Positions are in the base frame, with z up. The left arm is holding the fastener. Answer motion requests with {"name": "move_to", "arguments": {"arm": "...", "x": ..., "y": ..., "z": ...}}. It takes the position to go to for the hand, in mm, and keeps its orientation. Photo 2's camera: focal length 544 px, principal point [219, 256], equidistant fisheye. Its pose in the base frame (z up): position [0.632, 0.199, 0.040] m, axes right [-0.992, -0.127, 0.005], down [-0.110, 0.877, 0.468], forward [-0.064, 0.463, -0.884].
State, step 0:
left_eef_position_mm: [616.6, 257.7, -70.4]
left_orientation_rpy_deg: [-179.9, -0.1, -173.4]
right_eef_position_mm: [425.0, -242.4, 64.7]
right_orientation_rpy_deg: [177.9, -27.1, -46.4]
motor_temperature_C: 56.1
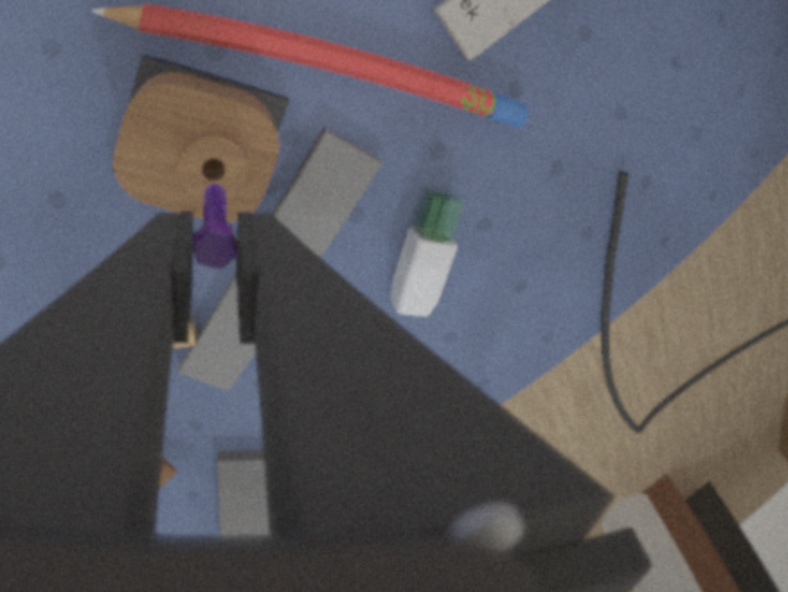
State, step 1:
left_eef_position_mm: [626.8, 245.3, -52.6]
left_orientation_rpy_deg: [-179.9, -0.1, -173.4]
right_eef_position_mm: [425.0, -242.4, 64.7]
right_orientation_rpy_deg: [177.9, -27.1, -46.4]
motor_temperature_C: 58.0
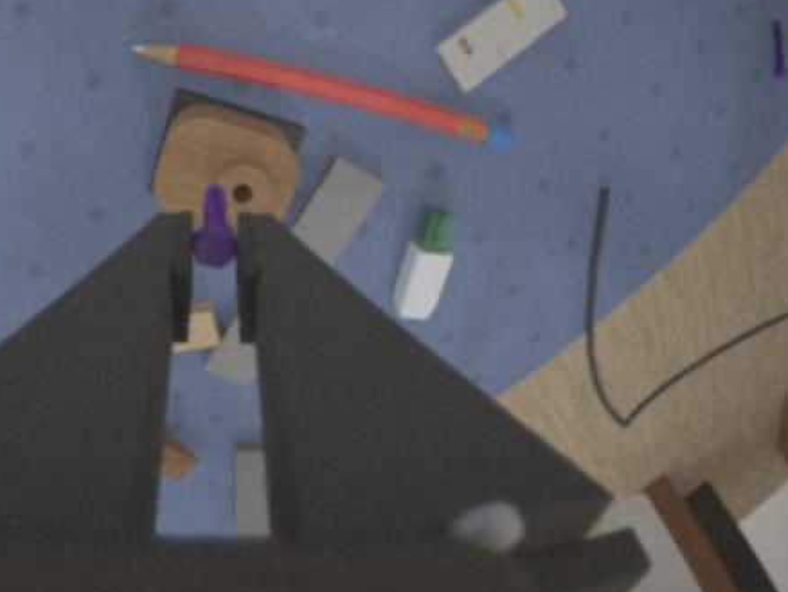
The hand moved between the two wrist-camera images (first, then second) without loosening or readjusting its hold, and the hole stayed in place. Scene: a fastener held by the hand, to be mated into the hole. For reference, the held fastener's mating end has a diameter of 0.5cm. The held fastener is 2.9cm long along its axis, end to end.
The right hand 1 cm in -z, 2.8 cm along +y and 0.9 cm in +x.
{"name": "move_to", "arguments": {"arm": "right", "x": 434.0, "y": -214.4, "z": 54.7}}
